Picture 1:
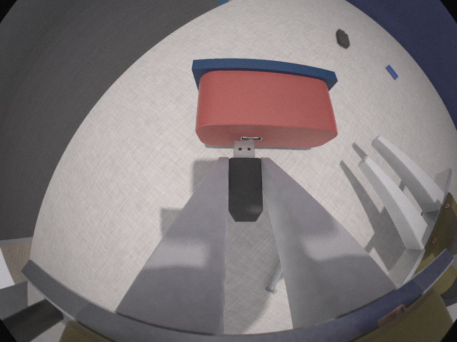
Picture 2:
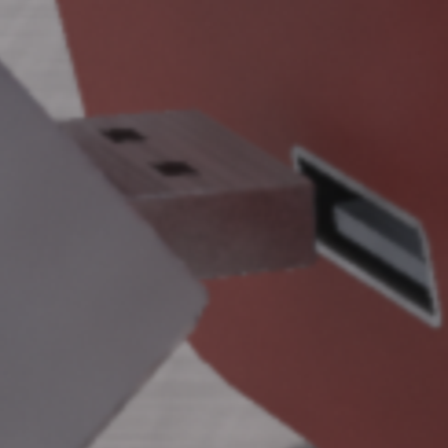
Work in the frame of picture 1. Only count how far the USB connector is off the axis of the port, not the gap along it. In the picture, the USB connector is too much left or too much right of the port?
Too much left
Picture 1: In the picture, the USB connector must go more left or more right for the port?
More right
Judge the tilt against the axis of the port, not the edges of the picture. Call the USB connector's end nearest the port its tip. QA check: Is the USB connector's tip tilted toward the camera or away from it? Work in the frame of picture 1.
The tip is tilted 9.4° away from the camera.
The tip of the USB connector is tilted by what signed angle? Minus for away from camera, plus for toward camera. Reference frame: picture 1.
-9.4°
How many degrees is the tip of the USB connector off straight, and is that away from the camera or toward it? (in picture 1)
9.4°, away from the camera
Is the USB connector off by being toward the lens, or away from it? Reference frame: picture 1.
Toward the lens, 2 mm.
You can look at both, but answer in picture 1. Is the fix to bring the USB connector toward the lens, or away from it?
Away from the lens, 2 mm.
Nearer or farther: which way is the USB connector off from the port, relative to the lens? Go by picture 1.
Nearer
